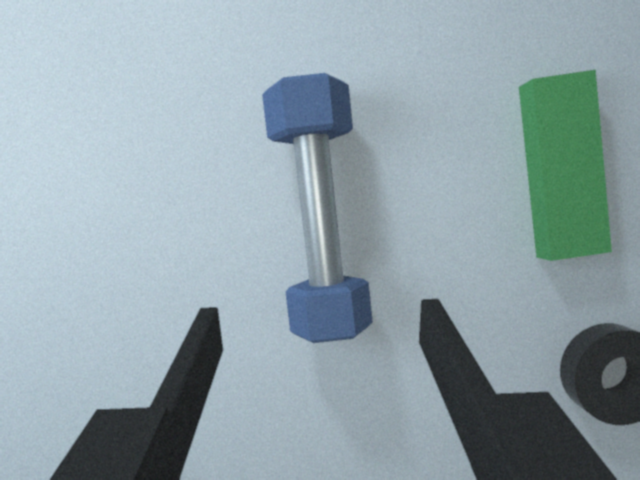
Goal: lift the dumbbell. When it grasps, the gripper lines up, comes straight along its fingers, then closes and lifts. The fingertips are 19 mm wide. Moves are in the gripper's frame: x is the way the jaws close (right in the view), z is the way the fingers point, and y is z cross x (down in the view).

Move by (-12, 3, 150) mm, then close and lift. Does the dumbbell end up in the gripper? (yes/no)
yes
